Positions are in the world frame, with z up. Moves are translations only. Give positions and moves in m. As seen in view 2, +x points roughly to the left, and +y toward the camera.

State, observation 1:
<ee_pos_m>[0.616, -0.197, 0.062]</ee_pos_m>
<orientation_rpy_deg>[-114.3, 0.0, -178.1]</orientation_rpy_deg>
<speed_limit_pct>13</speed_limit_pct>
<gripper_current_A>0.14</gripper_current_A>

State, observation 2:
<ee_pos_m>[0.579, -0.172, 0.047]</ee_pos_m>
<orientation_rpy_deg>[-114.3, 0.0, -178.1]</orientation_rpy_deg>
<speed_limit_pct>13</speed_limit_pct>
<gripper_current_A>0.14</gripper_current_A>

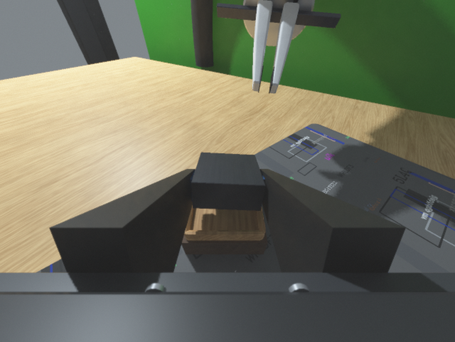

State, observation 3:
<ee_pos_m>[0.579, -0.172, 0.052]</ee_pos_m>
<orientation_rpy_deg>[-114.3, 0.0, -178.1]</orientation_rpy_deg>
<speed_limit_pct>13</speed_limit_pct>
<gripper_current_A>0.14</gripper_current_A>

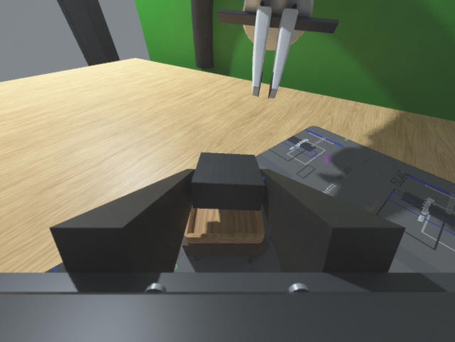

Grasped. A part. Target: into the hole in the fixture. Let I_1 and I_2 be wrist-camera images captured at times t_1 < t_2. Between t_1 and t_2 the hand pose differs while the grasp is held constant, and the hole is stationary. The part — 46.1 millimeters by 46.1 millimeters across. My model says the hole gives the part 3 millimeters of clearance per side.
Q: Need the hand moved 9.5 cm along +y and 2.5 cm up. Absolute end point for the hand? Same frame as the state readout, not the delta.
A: [0.579, -0.077, 0.077]

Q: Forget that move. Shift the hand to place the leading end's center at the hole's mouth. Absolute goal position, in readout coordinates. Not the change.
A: [0.581, -0.171, 0.035]
